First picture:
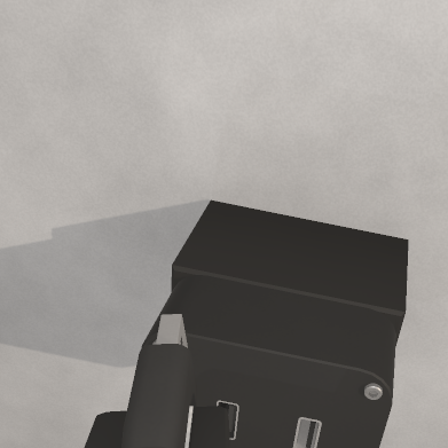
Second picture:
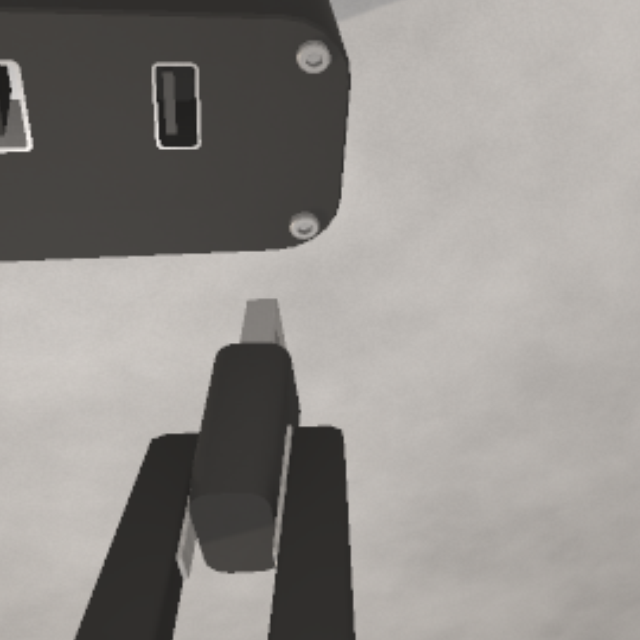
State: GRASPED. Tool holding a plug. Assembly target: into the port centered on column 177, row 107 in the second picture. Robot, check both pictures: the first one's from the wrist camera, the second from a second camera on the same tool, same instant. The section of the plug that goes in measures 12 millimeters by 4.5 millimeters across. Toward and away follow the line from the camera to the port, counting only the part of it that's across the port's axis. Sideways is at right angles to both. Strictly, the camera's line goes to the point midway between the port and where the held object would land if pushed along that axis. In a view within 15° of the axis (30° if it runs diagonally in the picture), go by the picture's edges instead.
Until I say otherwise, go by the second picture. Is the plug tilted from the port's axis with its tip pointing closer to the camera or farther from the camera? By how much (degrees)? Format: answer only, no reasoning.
3° farther
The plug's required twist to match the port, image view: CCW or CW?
CW
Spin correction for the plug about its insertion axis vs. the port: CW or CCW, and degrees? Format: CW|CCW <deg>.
CW 9
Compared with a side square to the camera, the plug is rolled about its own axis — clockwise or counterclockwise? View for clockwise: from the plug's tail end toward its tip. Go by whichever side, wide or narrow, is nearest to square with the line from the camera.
Counterclockwise
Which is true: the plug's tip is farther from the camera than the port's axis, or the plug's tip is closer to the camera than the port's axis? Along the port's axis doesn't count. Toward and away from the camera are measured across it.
Farther
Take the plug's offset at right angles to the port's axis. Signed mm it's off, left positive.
-9.0 mm
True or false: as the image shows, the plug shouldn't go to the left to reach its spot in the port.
False
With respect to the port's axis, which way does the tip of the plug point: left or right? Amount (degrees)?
11° right
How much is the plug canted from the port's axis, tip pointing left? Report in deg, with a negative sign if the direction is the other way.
-11
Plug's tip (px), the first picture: (175, 334)
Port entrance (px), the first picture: (226, 420)
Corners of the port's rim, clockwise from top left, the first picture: (218, 401), (237, 405), (233, 438), (215, 435)
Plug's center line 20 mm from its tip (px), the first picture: (165, 400)
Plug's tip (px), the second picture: (268, 328)
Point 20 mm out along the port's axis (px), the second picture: (183, 197)
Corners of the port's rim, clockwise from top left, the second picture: (154, 65), (195, 66), (197, 146), (159, 146)
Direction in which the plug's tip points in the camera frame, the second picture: [-0.06, -0.63, 0.77]
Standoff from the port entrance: 9.4 mm
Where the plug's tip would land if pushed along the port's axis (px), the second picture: (261, 287)
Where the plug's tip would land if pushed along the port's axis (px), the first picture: (187, 310)
